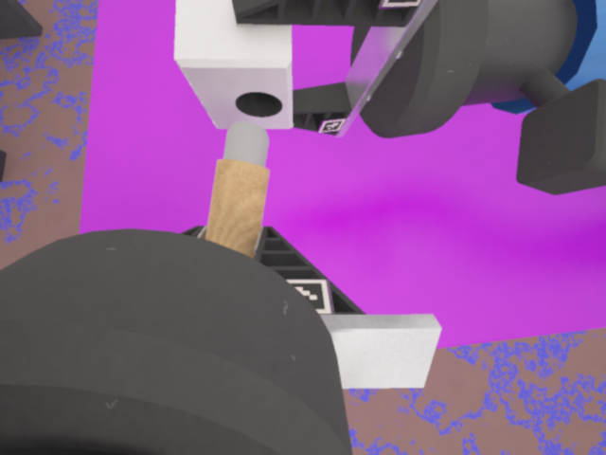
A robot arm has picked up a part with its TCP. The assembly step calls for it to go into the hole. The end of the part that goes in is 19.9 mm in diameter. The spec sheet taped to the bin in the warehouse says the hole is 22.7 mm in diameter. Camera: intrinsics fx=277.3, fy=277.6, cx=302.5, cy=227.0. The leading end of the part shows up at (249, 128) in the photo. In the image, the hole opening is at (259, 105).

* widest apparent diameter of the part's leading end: 34 px
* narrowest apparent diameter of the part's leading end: 10 px
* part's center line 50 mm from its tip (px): (234, 231)
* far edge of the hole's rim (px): (258, 117)
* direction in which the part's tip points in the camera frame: [0.16, -0.99, -0.02]
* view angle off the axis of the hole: 60 degrees
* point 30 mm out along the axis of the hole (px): (259, 166)
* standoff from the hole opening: 11.2 mm
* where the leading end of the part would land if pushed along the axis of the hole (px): (249, 105)

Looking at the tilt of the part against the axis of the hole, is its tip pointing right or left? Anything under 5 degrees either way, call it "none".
right

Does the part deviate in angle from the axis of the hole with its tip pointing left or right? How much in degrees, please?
right, 8 degrees

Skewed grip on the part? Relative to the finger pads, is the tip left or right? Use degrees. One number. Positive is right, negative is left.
9

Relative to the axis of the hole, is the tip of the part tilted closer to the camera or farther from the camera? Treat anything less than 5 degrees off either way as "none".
closer

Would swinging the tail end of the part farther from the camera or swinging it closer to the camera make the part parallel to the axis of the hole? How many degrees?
closer, 9 degrees

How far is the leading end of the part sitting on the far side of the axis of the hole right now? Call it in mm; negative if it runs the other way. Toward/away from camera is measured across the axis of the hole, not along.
1.0
